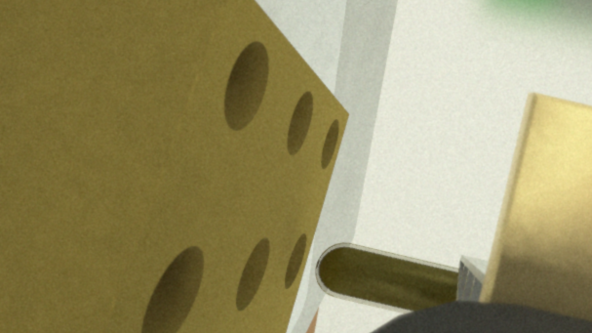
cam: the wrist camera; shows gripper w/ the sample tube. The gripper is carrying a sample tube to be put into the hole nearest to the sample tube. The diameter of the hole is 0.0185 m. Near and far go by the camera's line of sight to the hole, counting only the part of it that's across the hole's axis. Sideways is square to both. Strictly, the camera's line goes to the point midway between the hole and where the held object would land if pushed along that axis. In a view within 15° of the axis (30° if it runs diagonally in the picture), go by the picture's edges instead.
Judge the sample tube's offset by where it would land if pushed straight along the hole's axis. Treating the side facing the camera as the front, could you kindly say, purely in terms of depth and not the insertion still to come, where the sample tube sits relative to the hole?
In front of it
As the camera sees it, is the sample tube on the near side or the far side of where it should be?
the near side
